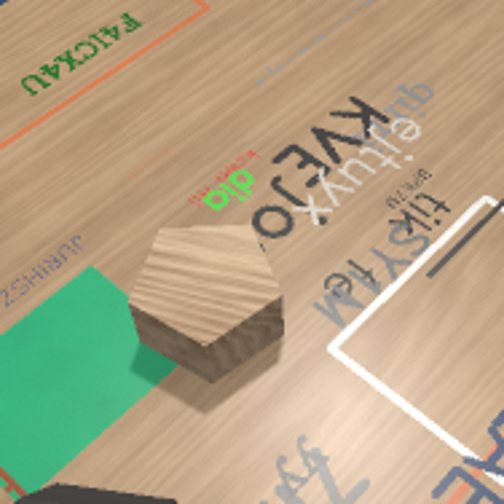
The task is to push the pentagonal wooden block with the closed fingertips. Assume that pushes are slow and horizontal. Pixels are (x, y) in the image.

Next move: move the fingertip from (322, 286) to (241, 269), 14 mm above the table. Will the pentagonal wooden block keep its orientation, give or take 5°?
No
